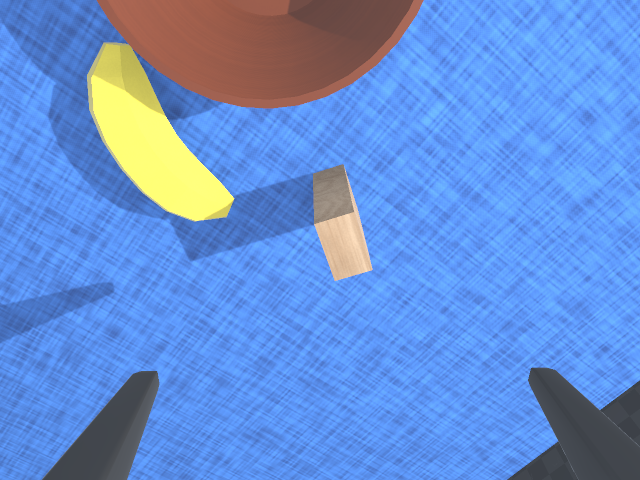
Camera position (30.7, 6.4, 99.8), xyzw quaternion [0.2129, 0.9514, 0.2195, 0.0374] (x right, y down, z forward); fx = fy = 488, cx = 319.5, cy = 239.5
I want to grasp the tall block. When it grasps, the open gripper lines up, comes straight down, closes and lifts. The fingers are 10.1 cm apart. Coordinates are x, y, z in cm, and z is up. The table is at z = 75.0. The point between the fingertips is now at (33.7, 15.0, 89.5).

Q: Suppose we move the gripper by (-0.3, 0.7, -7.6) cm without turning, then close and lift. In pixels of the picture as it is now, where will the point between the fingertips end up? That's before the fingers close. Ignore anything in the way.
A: (346, 260)

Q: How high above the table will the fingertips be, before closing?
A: 6.9 cm

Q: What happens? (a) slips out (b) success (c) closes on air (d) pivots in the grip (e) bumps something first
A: c
